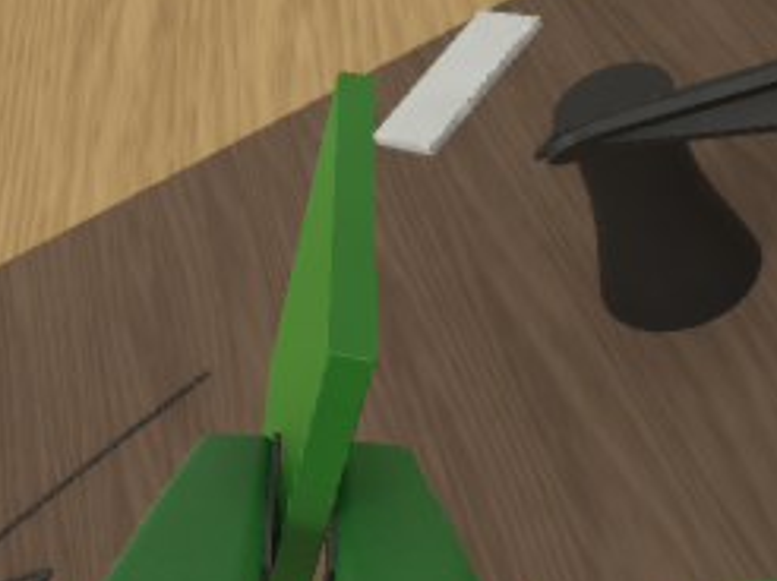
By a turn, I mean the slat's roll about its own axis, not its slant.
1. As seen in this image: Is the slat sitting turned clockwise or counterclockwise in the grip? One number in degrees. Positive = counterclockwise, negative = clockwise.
-9
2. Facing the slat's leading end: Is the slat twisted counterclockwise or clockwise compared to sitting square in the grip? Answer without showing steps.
Counterclockwise
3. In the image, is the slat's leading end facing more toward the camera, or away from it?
Away
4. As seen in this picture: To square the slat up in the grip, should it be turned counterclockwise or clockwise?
Counterclockwise
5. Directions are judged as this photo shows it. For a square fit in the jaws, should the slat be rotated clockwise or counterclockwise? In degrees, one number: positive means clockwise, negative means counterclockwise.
-9
